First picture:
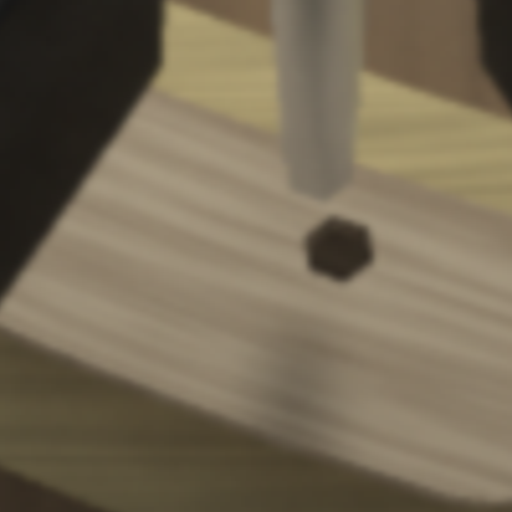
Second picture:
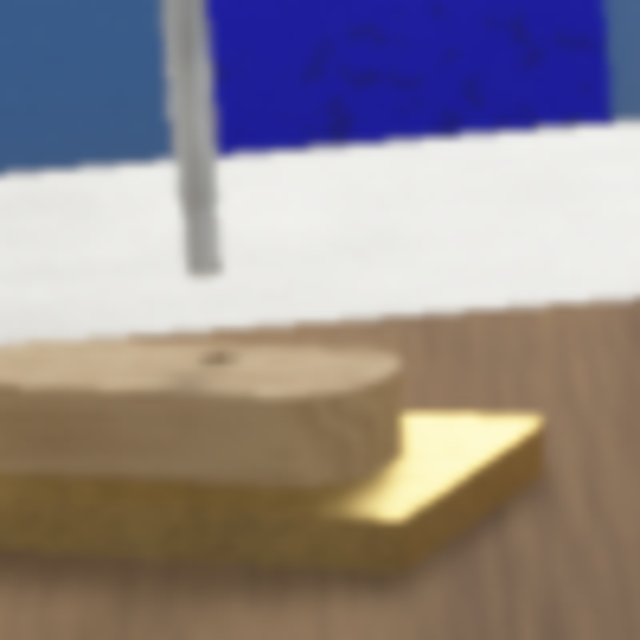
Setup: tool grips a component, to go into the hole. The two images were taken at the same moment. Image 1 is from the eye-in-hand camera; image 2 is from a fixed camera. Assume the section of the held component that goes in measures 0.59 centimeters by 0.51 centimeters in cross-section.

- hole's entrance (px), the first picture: (338, 249)
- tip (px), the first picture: (318, 170)
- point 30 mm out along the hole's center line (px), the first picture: (339, 178)
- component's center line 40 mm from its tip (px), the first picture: (319, 27)
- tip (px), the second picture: (204, 274)
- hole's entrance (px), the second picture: (219, 358)
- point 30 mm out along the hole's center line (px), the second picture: (201, 148)
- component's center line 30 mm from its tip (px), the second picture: (188, 63)
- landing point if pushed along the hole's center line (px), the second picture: (210, 351)
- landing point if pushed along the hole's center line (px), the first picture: (319, 197)
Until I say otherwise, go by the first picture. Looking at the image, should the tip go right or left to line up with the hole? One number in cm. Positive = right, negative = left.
0.2
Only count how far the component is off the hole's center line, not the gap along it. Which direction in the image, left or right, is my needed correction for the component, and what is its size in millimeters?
Right, 2 mm
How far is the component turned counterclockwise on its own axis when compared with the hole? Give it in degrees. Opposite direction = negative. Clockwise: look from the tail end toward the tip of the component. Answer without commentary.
1
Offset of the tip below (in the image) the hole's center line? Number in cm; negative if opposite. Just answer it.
-0.5
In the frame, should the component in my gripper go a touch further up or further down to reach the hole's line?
down
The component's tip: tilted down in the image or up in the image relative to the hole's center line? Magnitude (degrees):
down, 1°
